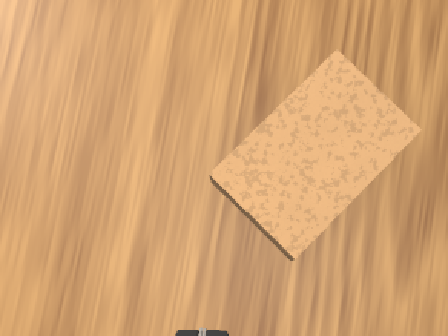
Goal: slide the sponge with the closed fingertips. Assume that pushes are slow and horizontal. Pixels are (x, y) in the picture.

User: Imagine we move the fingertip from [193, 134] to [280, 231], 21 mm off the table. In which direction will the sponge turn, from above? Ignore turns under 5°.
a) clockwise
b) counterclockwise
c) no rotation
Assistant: b
